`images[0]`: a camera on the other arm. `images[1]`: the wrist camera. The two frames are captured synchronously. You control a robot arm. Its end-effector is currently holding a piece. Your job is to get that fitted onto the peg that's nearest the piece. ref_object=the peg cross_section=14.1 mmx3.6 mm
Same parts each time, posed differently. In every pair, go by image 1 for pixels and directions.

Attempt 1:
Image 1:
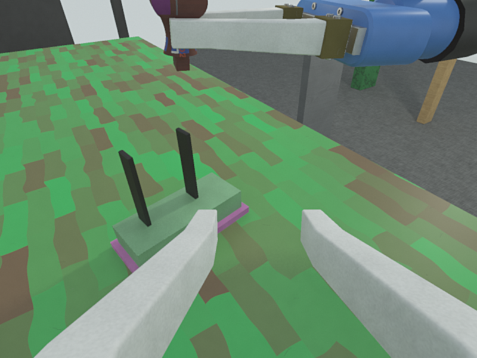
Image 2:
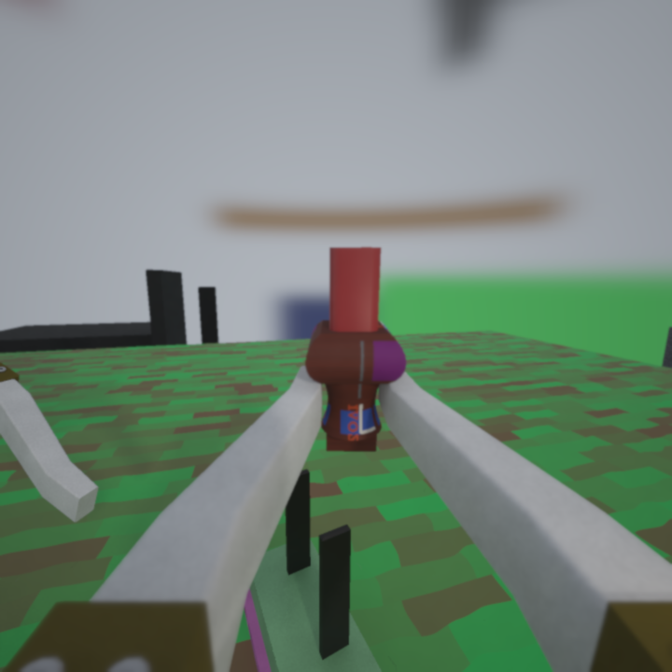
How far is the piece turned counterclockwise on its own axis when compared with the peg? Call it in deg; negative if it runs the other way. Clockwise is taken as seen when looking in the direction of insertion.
-27
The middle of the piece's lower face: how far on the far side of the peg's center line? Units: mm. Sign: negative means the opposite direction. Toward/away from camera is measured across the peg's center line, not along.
+6
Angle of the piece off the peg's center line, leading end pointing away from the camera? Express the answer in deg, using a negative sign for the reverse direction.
0
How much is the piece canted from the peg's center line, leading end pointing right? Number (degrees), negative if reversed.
-4
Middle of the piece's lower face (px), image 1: [181, 67]
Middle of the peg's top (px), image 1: [182, 130]

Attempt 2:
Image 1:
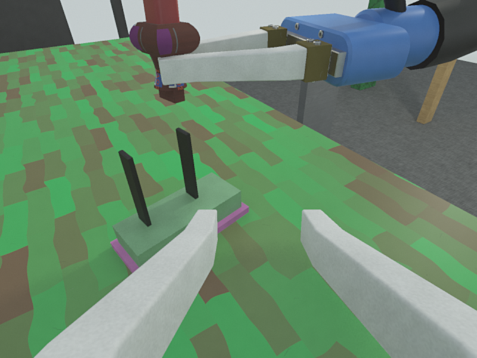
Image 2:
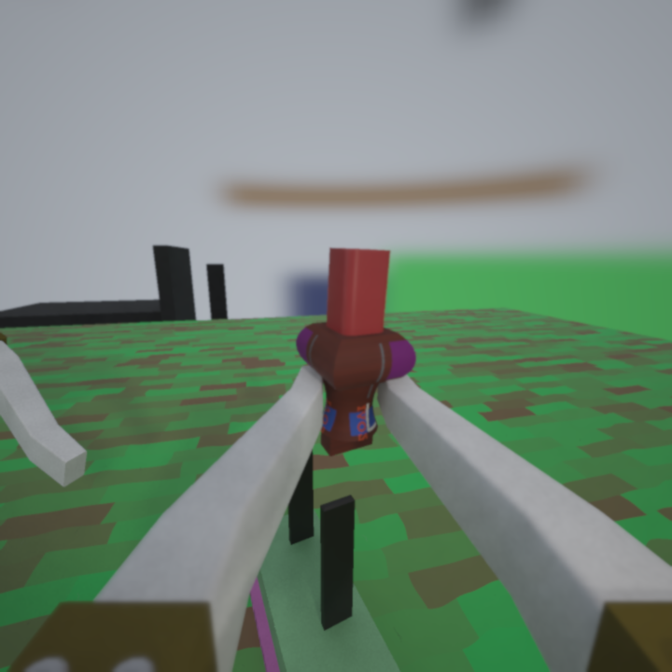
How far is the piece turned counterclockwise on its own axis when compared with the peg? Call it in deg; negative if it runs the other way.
+2
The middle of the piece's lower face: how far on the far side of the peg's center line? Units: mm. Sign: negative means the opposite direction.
+3
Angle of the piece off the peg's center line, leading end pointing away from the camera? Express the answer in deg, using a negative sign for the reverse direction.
-3
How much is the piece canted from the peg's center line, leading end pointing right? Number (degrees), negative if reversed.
-2
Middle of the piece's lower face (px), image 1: [172, 99]
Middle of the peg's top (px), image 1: [182, 130]

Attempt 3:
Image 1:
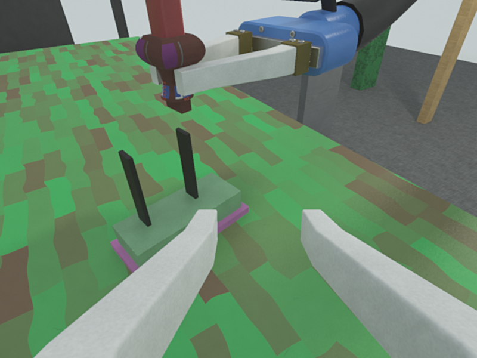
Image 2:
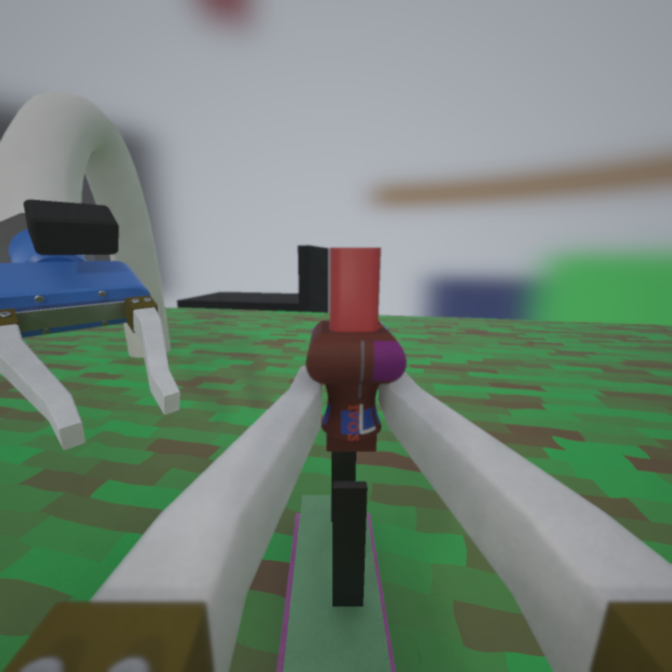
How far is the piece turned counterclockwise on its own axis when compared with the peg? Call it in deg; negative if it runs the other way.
0
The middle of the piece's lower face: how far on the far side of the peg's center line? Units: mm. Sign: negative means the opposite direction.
0
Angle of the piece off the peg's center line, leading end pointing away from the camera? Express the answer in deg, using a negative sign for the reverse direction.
0
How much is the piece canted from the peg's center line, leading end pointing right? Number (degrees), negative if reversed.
0
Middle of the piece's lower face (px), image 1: [179, 108]
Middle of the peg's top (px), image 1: [182, 130]

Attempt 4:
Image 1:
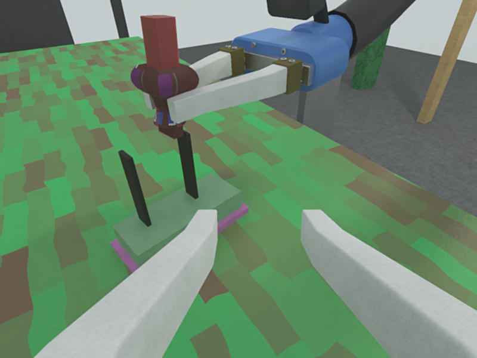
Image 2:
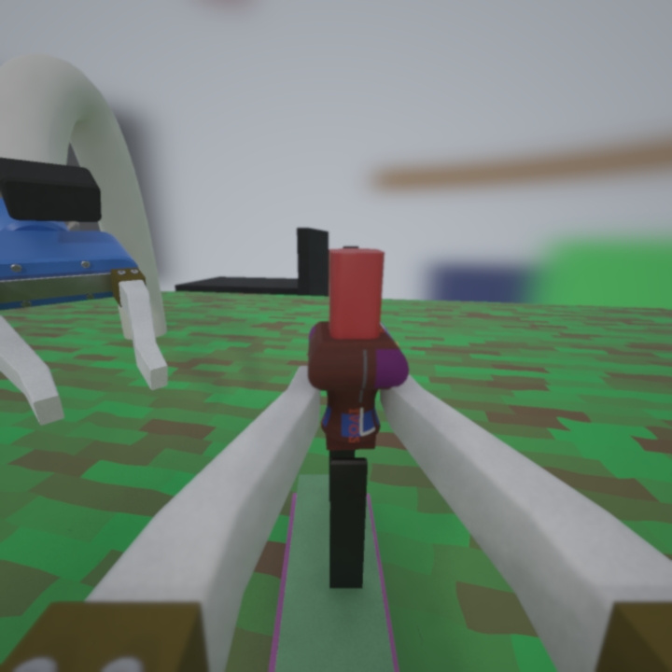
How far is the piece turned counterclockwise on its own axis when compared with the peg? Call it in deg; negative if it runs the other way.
+3
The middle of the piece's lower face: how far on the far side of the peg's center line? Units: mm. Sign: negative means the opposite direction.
-4
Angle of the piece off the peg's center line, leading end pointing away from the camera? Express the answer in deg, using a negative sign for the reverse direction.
-2
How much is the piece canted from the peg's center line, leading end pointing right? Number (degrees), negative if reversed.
-3
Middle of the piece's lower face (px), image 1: [171, 133]
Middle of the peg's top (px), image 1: [182, 130]
